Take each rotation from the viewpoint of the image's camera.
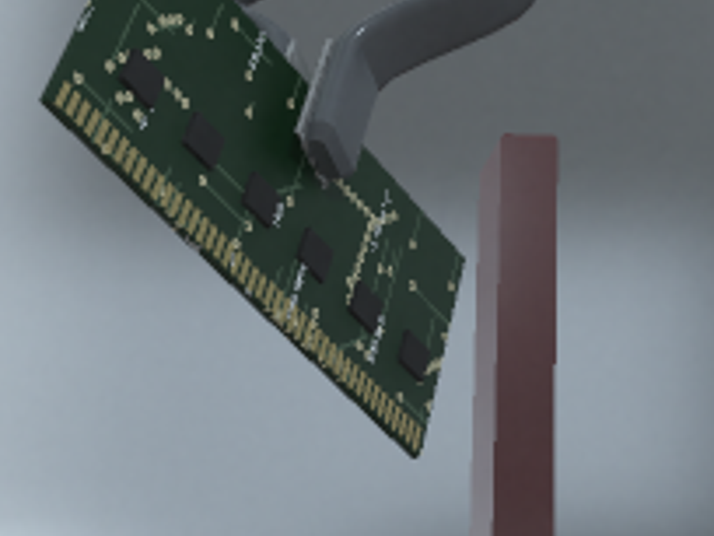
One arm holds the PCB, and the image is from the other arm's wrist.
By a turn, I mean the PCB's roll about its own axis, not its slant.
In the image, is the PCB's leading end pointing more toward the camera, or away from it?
Toward
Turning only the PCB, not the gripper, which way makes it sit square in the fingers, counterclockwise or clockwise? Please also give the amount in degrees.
Clockwise, 16.1 degrees
